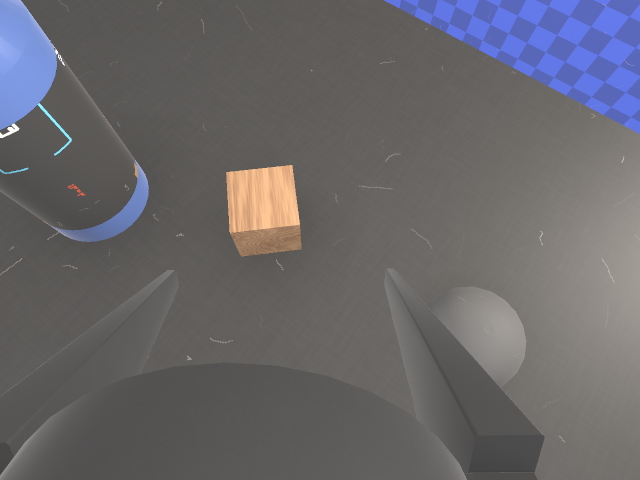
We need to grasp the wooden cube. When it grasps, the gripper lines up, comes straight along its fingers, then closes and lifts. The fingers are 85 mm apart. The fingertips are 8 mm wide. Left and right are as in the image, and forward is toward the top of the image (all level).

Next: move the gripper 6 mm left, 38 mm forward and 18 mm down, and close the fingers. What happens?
It's held firmly, and lifts cleanly.

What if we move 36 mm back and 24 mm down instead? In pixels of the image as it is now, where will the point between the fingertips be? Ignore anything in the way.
[282, 373]

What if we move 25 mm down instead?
[284, 292]

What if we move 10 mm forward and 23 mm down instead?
[285, 270]
